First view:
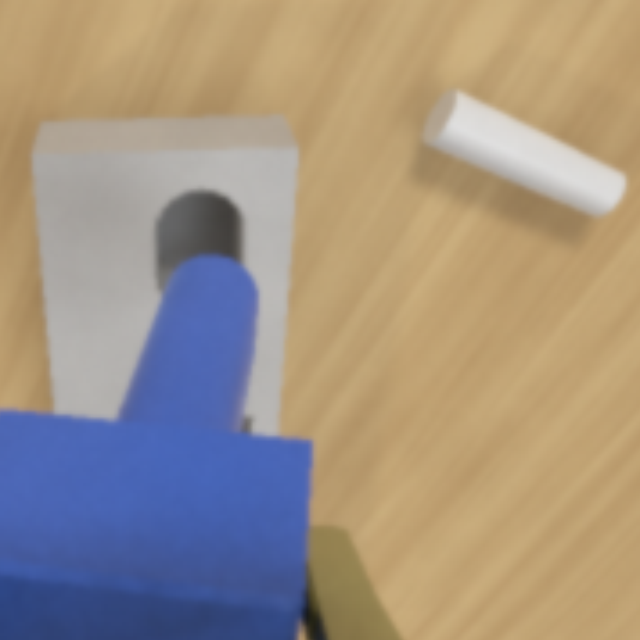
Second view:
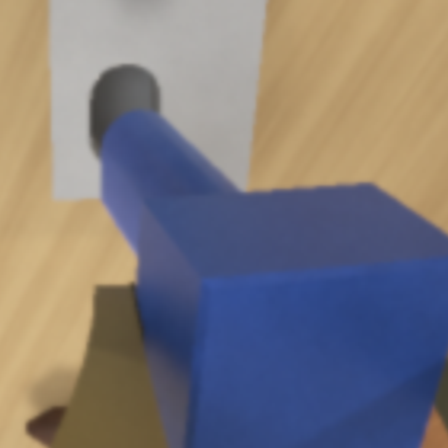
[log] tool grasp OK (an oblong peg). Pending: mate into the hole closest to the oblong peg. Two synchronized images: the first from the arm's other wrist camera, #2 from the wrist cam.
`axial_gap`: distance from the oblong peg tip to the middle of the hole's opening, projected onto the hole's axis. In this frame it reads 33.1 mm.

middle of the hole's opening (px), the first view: [199, 256]
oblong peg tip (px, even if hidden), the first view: [211, 320]
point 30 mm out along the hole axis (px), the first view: [208, 317]
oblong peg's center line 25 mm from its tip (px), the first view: [193, 388]
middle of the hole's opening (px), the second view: [125, 118]
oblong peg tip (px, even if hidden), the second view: [135, 165]
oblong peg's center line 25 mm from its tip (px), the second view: [168, 205]
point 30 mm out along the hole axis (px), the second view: [135, 156]
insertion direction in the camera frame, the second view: [0.01, -0.51, 0.86]
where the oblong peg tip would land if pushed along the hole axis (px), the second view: [123, 122]
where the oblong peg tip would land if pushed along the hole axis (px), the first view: [201, 251]
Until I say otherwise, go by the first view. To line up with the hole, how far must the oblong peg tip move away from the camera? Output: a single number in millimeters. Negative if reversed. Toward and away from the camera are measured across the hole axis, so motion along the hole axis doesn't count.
0.9
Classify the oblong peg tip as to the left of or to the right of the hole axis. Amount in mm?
0.5 mm right
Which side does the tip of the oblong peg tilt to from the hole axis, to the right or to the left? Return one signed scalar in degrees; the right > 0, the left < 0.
11
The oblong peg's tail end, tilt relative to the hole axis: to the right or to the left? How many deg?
11 degrees left
